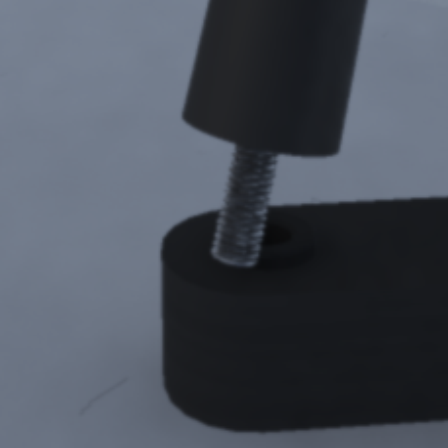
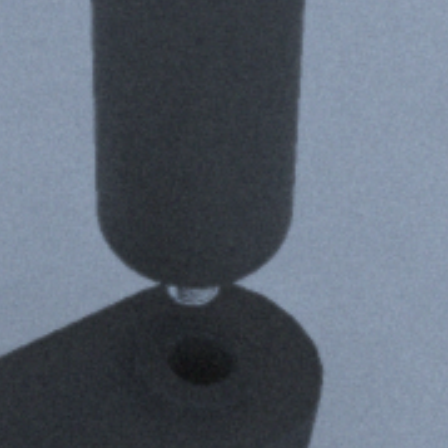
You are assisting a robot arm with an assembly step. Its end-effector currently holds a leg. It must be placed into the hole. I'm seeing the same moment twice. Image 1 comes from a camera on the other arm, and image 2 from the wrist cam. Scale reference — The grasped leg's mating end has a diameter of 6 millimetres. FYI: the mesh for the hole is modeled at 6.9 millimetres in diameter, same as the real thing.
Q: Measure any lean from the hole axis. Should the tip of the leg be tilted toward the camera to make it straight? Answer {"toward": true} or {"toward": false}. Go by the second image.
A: {"toward": true}
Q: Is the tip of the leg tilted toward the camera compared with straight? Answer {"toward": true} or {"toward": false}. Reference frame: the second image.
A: {"toward": false}
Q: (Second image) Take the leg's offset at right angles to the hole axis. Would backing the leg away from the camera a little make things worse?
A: Yes
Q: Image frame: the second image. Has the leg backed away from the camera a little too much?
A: Yes
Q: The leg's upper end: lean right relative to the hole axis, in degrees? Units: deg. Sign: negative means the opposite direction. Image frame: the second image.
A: -3.6
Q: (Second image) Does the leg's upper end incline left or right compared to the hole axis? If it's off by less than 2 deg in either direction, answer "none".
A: Left
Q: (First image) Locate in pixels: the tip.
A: (233, 258)
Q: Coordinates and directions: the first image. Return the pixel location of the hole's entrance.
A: (265, 231)
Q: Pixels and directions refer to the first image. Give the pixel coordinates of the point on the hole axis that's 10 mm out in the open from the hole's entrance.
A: (266, 161)
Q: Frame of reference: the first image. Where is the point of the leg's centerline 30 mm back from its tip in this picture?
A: (282, 27)
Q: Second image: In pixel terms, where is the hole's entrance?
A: (200, 357)
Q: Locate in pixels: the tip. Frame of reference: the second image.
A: (192, 283)
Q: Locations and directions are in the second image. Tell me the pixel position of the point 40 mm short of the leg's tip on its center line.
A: (195, 65)
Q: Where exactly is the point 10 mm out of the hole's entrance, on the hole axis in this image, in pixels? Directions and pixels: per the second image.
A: (210, 292)
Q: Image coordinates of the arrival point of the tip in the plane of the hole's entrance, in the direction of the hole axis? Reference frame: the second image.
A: (191, 289)
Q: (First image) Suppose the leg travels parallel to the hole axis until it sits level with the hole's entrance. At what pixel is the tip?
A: (233, 264)
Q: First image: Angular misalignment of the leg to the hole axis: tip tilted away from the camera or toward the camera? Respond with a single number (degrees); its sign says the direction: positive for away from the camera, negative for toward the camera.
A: -10.4
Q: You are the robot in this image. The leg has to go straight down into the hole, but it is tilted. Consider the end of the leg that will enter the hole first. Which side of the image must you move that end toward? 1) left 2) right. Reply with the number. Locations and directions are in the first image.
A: 2
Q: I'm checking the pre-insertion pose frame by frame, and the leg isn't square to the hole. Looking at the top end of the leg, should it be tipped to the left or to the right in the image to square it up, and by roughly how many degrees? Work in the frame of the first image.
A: To the left, about 11.7°
